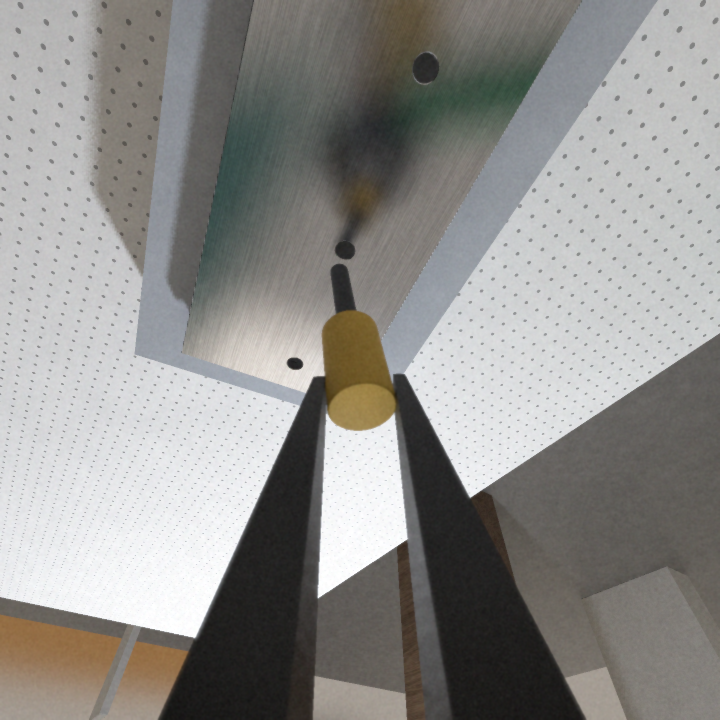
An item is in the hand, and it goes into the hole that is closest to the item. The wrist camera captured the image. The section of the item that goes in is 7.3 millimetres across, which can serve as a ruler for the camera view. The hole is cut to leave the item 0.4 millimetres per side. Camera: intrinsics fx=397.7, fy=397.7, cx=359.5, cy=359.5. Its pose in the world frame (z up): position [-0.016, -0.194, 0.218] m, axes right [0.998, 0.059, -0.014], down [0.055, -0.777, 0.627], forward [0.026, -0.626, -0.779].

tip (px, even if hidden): [339, 271]
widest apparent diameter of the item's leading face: 13 px
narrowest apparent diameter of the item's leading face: 12 px
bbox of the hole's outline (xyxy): [335, 241, 354, 259]
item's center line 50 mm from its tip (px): [351, 343]
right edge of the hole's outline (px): [354, 251]
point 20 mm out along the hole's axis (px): [342, 272]
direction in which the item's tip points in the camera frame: [-0.12, -0.62, 0.77]
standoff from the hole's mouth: 10 mm
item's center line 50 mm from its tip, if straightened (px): [330, 343]
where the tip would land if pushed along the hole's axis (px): [340, 260]
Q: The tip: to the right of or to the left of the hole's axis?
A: left
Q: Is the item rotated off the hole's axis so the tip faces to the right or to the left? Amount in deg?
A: left, 7 deg
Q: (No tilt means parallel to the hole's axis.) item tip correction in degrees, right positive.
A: 7
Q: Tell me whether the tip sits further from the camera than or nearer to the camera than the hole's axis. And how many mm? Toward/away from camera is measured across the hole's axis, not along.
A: further, 5 mm
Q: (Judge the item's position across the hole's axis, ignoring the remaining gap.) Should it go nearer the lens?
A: Yes
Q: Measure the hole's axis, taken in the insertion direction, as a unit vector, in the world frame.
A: [0.00, 0.00, -1.00]
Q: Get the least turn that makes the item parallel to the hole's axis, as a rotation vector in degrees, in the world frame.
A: [0, -8, 0]
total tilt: 8 deg
